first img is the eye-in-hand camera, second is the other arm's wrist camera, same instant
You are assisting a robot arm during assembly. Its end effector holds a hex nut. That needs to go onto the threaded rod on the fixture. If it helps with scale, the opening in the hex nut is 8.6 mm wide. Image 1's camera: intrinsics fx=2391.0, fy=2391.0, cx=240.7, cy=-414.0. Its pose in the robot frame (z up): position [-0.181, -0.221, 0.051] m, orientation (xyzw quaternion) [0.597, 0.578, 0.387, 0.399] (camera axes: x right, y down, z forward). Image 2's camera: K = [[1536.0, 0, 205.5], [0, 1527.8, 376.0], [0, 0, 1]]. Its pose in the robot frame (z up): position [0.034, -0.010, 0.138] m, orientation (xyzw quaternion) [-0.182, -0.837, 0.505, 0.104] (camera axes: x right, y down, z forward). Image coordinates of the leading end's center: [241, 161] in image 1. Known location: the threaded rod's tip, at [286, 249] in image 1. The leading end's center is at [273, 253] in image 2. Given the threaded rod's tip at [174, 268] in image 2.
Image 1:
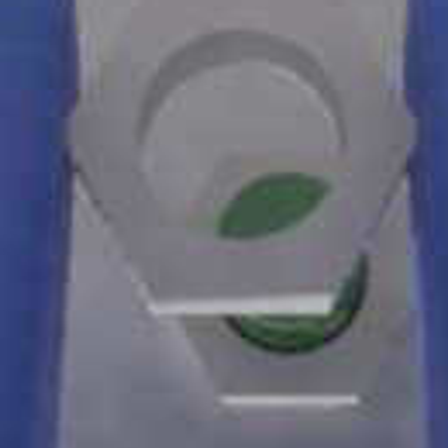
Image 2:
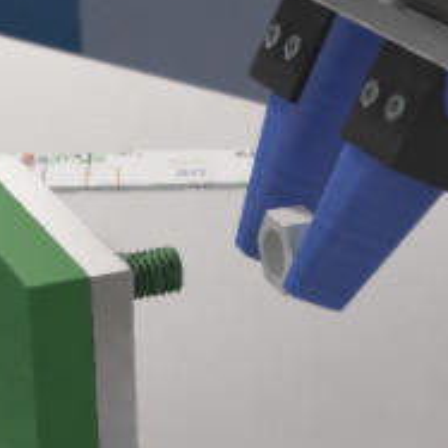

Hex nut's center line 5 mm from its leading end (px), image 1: [241, 140]
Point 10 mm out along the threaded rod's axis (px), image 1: [283, 222]
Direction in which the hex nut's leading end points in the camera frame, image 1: [0.00, 0.40, 0.92]
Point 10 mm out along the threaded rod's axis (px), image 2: [230, 258]
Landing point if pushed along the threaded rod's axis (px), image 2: [171, 272]
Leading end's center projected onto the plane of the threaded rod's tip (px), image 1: [253, 221]
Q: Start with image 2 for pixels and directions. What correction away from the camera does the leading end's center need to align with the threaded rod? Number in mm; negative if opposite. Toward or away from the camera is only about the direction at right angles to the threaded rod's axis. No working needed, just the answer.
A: -2.1
